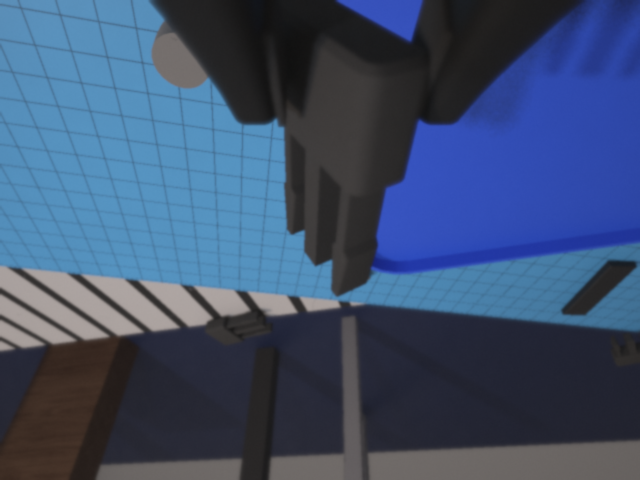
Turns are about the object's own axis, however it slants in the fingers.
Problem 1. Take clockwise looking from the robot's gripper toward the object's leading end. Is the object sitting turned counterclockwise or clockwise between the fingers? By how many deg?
30.2° counterclockwise
